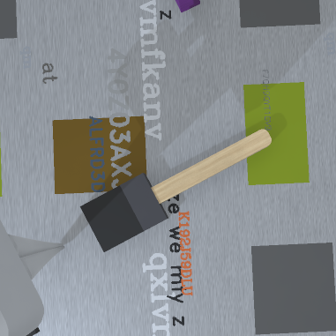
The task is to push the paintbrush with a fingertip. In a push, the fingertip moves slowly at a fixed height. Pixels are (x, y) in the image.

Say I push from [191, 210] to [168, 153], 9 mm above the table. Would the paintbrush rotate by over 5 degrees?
Yes
